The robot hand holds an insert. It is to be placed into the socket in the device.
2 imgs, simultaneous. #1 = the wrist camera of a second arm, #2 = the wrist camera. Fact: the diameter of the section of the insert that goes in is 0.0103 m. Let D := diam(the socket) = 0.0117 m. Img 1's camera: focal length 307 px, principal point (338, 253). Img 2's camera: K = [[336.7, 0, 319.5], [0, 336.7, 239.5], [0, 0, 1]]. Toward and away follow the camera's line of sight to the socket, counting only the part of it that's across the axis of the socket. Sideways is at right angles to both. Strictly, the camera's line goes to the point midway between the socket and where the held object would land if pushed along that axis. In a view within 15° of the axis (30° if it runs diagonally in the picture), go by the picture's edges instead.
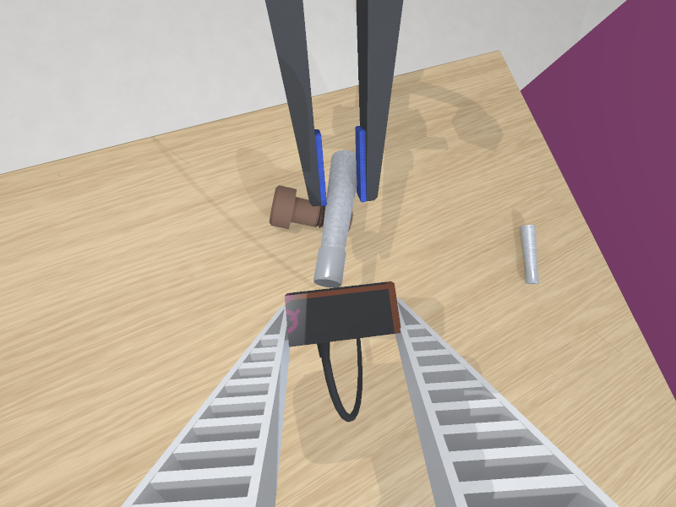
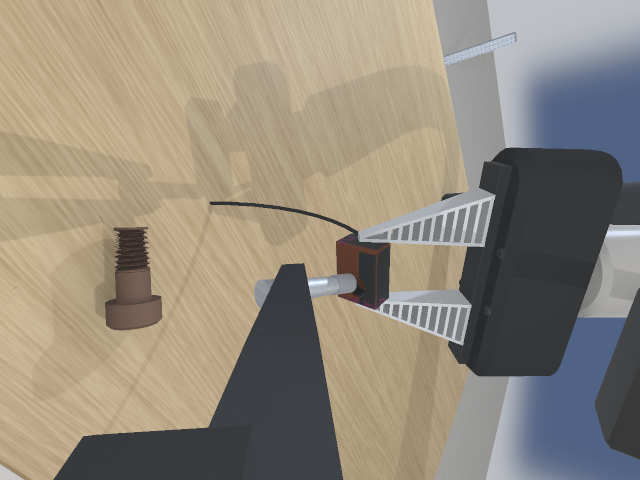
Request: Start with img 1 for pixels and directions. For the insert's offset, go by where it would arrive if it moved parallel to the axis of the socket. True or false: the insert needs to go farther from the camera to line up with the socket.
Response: False

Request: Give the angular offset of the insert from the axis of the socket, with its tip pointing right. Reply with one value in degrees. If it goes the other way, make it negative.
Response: -15

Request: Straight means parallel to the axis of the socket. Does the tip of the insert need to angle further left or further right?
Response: Further right

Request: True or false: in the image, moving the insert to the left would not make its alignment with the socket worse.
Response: True

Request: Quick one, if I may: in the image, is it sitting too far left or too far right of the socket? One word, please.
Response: right

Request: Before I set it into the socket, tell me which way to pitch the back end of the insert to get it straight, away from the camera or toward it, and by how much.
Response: Toward the camera by 13°

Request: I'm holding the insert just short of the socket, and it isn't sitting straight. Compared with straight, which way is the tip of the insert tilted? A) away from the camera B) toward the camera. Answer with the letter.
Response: B
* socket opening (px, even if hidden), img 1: (318, 291)
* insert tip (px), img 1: (327, 283)
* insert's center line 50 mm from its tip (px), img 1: (344, 168)
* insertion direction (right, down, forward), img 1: [0.12, 0.98, -0.15]
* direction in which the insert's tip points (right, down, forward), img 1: [-0.13, 0.92, -0.38]
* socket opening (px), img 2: (355, 287)
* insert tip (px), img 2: (350, 282)
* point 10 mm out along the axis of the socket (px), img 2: (344, 295)
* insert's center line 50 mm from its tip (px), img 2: (269, 293)
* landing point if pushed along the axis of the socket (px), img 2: (352, 281)
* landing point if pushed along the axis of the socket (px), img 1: (328, 290)

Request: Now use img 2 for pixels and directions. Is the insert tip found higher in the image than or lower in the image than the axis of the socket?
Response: higher

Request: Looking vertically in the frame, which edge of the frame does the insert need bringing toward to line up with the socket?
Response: The bottom edge
